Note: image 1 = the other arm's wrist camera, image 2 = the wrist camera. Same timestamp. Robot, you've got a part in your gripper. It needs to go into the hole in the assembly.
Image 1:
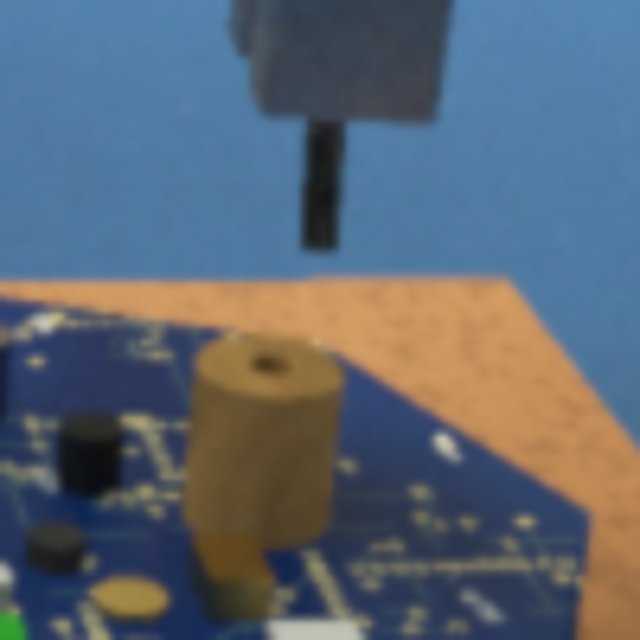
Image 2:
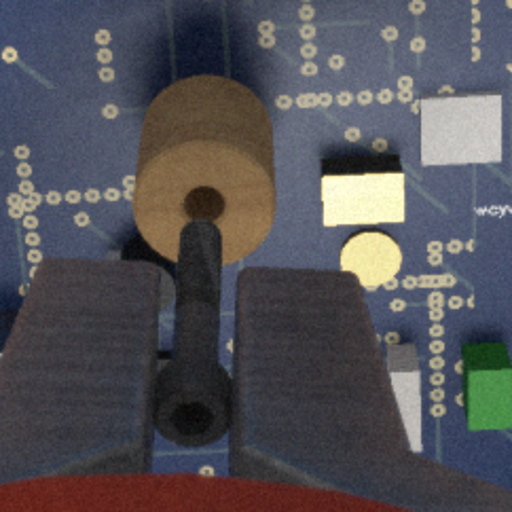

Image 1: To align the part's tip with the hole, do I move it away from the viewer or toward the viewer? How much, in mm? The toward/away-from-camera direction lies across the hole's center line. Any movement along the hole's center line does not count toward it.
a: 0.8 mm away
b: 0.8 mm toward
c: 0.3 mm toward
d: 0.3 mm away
b
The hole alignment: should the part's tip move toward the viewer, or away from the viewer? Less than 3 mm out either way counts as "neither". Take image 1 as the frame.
neither
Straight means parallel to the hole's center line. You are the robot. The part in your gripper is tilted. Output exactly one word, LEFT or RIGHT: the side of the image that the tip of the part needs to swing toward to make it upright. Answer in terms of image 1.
LEFT
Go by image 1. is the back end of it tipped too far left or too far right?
left
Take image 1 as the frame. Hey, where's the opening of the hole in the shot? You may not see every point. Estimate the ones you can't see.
(270, 363)
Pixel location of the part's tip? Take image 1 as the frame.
(319, 247)
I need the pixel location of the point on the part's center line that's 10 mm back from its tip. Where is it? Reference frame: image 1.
(324, 149)
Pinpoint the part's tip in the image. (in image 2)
(200, 236)
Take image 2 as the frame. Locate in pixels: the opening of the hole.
(204, 206)
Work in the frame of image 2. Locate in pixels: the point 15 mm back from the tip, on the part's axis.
(196, 333)
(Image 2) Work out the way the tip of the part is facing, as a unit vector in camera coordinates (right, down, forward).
[0.02, -0.40, 0.91]
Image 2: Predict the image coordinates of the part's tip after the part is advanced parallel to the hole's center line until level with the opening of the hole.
(203, 174)
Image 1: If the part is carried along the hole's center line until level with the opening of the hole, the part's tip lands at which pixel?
(306, 363)
